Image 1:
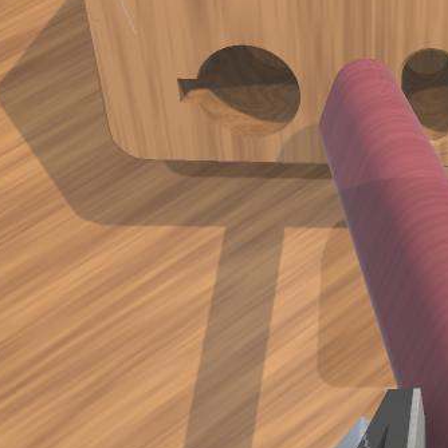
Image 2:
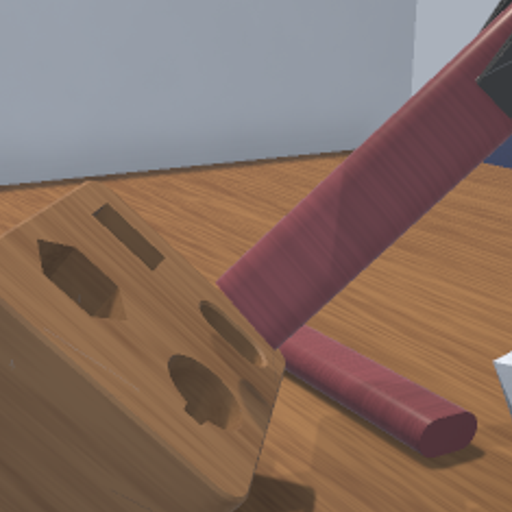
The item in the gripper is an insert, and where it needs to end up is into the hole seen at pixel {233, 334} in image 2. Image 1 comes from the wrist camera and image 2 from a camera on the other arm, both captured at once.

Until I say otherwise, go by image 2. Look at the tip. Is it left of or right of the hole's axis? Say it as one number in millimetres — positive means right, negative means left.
-1.1
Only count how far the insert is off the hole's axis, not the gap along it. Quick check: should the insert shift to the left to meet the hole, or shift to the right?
It should shift to the right.
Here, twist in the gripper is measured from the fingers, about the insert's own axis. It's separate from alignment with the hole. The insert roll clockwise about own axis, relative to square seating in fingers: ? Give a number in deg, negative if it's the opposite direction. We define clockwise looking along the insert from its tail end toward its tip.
29
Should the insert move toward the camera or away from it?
away
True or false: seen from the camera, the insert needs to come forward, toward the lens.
False
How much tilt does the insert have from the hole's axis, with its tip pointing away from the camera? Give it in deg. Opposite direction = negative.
-16
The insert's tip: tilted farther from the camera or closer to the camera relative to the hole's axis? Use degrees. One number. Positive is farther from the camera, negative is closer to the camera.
-16
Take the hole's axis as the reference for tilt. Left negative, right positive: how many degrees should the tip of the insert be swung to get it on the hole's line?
3°
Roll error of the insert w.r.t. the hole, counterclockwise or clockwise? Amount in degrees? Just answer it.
Clockwise, 19°
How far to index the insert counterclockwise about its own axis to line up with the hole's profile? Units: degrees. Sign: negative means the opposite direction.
19
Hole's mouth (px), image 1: (430, 98)
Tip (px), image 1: (356, 106)
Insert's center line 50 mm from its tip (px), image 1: (416, 248)
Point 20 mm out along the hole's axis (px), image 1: (431, 135)
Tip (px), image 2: (245, 316)
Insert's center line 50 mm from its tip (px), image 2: (387, 185)
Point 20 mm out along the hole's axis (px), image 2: (280, 286)
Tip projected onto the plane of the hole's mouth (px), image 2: (215, 346)
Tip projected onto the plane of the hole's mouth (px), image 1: (360, 84)
